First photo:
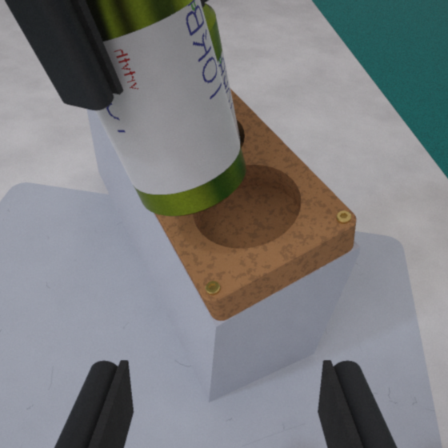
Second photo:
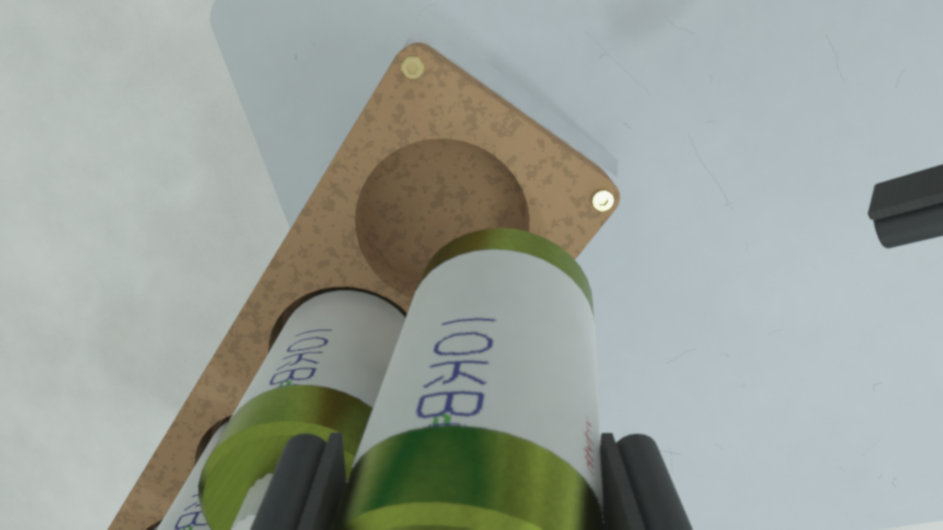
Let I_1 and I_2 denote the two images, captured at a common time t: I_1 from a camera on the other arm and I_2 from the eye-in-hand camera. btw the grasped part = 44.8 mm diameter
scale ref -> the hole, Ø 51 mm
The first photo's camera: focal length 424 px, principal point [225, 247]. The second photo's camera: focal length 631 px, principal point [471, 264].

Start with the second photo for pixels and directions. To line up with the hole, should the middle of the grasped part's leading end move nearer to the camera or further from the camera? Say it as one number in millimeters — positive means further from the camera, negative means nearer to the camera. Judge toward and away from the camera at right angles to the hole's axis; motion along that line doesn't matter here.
-11.0
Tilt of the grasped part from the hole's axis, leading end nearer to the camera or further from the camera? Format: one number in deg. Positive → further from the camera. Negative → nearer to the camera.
-11
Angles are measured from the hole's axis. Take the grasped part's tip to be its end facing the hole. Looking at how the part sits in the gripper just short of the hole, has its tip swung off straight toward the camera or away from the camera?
Its tip has swung 11° toward the camera.
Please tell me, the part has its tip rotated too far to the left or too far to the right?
Too far to the right.
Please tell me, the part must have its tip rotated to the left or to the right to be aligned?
To the left.
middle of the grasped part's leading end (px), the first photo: [194, 183]
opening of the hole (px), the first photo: [245, 203]
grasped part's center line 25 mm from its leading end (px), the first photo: [173, 129]
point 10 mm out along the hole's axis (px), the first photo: [242, 189]
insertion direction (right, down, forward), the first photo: [0.18, 0.57, 0.80]
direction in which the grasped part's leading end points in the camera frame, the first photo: [0.27, 0.71, 0.65]
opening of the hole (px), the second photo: [442, 225]
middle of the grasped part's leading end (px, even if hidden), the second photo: [505, 299]
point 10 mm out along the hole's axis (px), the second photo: [440, 237]
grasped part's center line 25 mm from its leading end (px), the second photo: [495, 364]
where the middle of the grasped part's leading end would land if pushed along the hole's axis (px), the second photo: [500, 260]
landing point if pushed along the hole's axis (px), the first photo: [208, 224]
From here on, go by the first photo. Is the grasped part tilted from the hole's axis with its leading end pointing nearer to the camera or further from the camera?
nearer
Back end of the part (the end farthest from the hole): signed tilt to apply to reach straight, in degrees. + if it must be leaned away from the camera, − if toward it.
-13°
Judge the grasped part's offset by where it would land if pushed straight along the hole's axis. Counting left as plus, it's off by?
19.5 mm
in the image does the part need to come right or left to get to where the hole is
right
